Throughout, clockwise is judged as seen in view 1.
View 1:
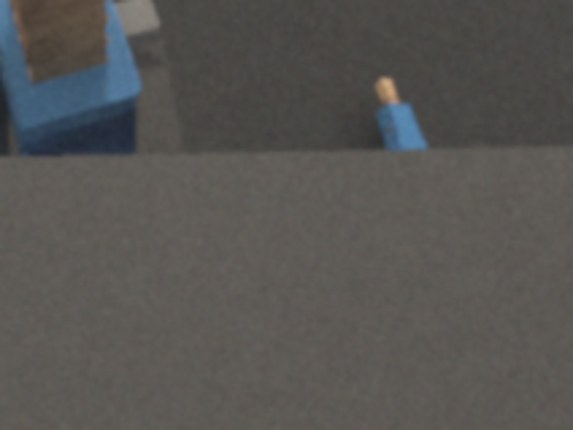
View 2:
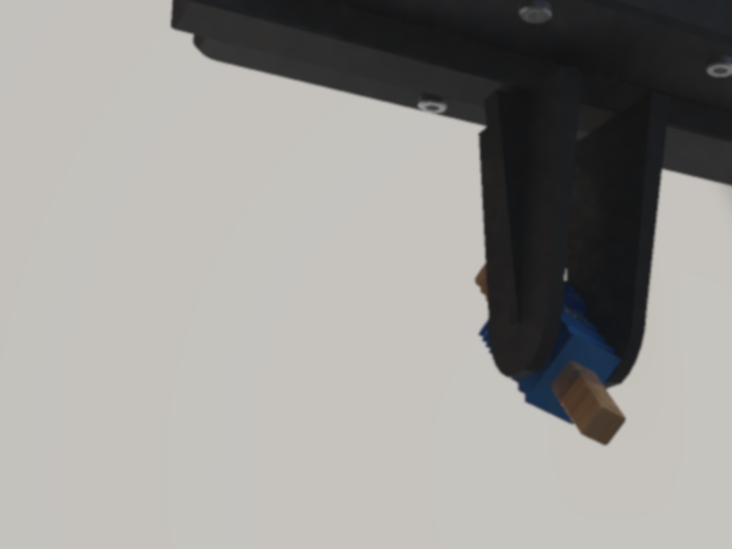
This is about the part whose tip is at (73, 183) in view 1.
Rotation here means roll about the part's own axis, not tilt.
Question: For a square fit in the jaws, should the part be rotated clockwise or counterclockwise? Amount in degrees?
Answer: clockwise, 17.1°
